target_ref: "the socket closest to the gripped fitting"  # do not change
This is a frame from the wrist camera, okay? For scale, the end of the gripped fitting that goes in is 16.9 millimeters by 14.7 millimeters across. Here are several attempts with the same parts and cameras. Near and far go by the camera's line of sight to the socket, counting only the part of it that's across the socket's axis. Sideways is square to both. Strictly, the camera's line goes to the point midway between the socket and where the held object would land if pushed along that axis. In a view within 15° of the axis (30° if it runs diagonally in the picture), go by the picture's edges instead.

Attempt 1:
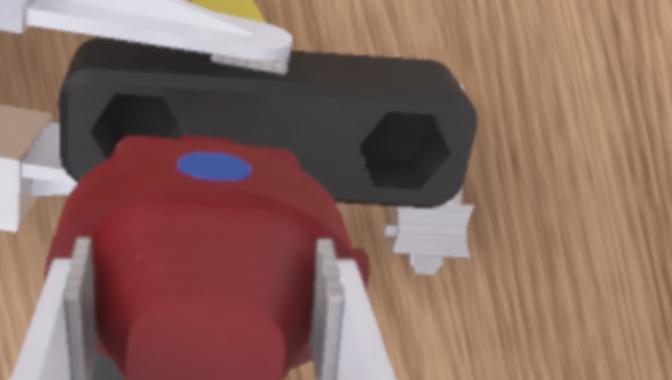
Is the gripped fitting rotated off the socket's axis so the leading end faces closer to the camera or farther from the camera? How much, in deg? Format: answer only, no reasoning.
4 deg farther
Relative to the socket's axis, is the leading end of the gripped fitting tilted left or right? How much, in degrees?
0 deg
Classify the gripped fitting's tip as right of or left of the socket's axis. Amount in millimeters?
13 mm right
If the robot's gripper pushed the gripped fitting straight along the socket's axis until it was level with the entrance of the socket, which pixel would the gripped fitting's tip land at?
(203, 136)

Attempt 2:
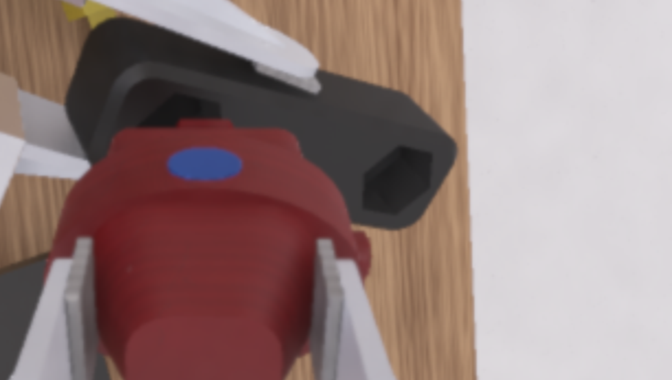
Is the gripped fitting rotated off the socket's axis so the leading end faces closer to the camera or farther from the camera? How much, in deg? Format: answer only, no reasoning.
17 deg farther
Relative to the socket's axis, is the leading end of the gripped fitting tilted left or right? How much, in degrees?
13 deg right
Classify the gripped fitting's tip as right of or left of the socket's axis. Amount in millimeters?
2 mm right
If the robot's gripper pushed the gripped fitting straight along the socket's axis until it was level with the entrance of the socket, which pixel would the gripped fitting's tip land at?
(191, 131)

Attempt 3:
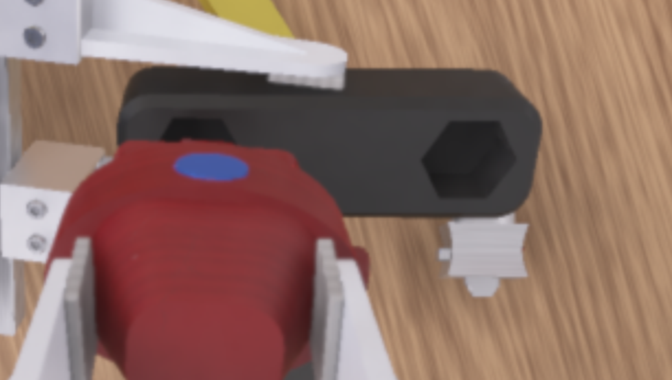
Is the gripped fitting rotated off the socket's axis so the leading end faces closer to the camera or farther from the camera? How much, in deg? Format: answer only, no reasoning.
2 deg farther
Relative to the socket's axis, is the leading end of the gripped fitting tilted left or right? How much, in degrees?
0 deg
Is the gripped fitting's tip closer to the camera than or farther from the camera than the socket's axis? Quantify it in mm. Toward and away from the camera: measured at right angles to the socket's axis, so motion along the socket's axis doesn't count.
1 mm closer
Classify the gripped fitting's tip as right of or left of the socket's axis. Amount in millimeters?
1 mm right
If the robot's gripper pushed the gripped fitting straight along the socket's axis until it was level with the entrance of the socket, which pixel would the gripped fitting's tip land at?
(203, 151)

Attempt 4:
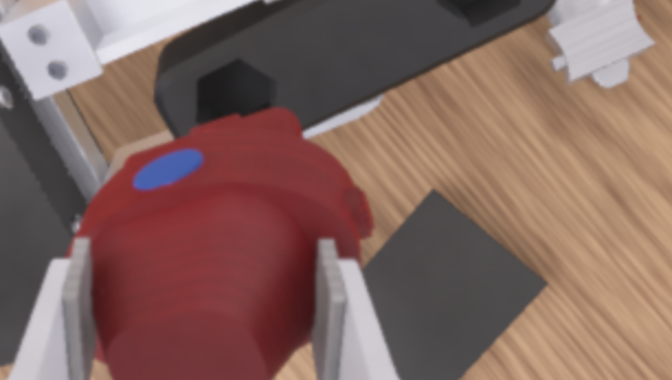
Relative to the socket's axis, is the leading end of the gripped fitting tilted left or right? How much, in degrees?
6 deg right
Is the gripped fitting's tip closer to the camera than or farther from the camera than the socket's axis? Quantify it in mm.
1 mm closer
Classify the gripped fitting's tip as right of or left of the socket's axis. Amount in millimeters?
2 mm left
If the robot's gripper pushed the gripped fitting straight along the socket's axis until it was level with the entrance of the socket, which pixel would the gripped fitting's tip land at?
(227, 96)

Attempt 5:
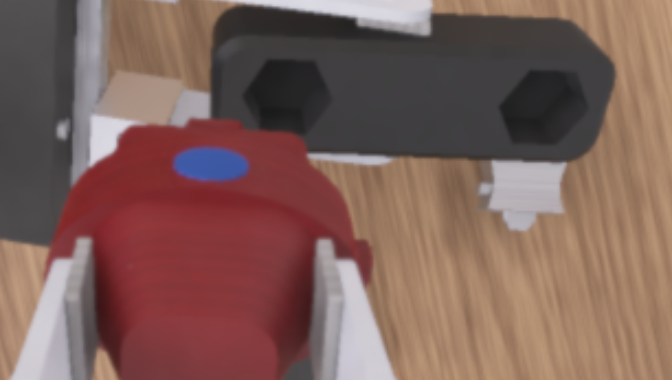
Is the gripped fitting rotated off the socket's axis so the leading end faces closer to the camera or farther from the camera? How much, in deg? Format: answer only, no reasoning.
2 deg farther
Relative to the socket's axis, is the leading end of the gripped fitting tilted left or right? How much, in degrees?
2 deg right
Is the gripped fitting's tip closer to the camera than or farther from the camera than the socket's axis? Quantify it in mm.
3 mm closer
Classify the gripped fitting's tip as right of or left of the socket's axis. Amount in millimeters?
15 mm left
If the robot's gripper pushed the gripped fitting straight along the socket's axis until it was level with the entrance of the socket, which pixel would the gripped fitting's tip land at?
(212, 92)
